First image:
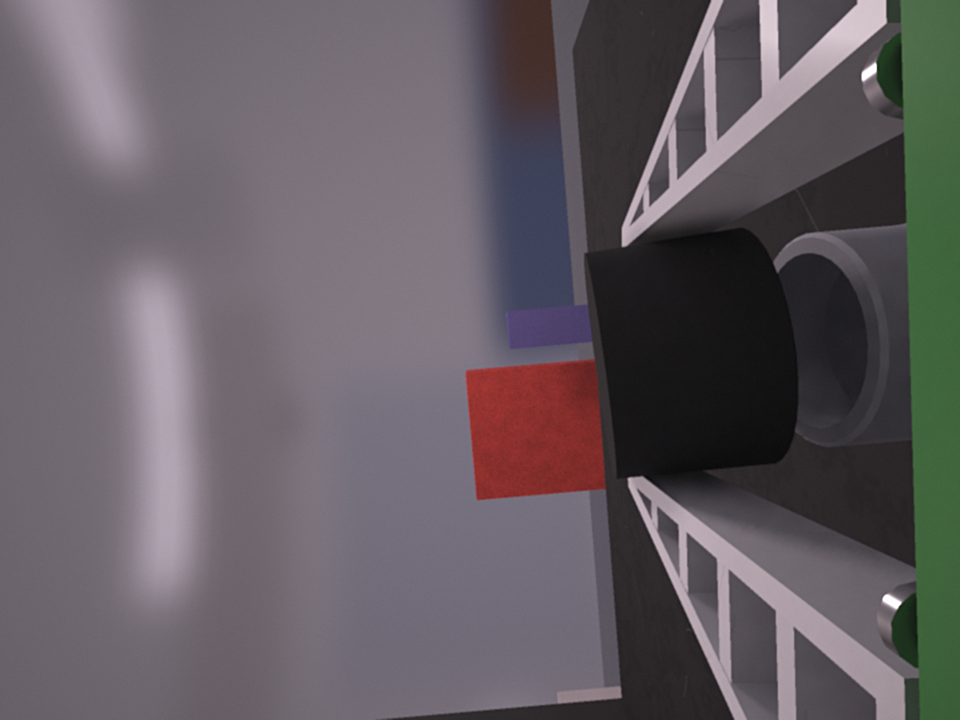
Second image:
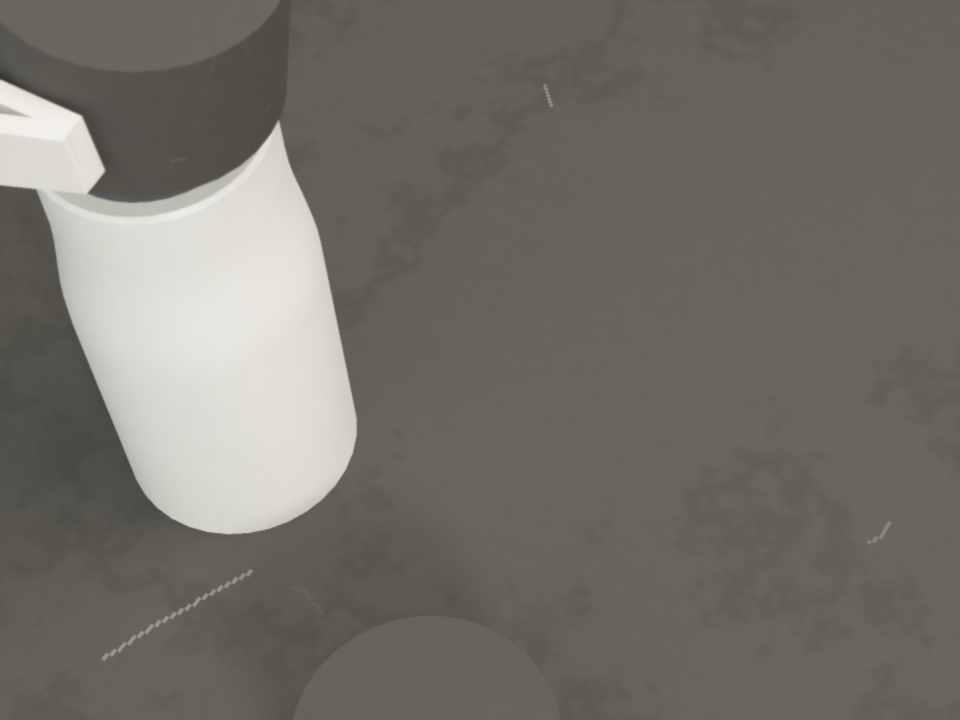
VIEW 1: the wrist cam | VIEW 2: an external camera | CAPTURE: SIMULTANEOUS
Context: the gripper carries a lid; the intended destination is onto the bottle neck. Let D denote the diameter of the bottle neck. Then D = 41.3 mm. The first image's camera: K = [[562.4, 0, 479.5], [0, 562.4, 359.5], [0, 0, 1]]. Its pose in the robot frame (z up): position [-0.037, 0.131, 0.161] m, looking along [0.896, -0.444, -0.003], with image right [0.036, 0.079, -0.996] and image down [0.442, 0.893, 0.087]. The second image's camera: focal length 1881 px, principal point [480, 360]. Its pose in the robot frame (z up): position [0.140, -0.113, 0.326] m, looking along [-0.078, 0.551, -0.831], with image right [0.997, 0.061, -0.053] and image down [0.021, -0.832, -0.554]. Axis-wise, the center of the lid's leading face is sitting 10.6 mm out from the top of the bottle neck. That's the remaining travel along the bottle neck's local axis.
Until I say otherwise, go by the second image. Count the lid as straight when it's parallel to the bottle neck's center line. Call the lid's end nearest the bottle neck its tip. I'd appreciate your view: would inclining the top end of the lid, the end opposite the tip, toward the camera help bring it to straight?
No

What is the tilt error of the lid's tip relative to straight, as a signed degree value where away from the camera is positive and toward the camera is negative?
+5°

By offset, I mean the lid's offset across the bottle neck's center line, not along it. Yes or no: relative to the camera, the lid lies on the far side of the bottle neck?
No

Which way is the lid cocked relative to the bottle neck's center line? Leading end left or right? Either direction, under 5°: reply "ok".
left

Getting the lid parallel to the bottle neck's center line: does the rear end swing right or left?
left
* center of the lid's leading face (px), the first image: [750, 345]
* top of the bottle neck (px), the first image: [807, 340]
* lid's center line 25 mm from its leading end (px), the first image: [621, 362]
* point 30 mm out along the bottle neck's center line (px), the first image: [654, 354]
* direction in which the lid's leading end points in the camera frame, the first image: [0.98, -0.13, -0.17]
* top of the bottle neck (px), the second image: [148, 121]
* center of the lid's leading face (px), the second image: [140, 78]
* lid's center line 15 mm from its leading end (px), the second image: [136, 14]
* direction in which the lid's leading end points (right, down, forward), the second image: [-0.12, 0.52, 0.85]
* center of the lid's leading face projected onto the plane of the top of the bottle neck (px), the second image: [153, 123]
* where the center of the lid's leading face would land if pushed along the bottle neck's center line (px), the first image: [804, 340]

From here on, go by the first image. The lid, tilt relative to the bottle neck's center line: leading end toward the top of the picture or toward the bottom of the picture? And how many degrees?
up, 3°

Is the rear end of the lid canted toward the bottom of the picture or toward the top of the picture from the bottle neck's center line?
down

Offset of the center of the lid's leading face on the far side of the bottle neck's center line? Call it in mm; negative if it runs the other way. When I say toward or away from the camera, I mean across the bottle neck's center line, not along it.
1

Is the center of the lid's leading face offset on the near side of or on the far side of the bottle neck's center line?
far side
